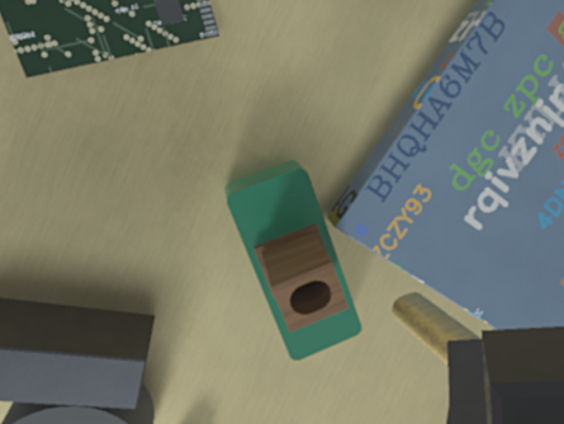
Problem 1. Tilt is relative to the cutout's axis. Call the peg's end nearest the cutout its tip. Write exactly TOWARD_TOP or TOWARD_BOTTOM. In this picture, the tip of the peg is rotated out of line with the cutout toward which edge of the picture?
TOWARD_BOTTOM

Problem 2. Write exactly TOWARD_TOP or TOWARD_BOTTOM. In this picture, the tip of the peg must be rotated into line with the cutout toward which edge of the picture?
TOWARD_TOP

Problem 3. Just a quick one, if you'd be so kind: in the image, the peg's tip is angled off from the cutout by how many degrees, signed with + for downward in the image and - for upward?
+2°

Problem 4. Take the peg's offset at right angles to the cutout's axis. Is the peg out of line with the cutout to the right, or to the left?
right

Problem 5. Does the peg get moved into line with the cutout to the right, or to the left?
left

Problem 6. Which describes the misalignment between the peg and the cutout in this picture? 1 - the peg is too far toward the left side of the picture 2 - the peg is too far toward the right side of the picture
2

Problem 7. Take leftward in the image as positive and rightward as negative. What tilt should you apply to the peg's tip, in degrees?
-8°

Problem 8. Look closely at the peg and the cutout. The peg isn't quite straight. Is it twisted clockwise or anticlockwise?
clockwise

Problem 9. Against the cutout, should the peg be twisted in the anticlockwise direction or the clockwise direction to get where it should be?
anticlockwise
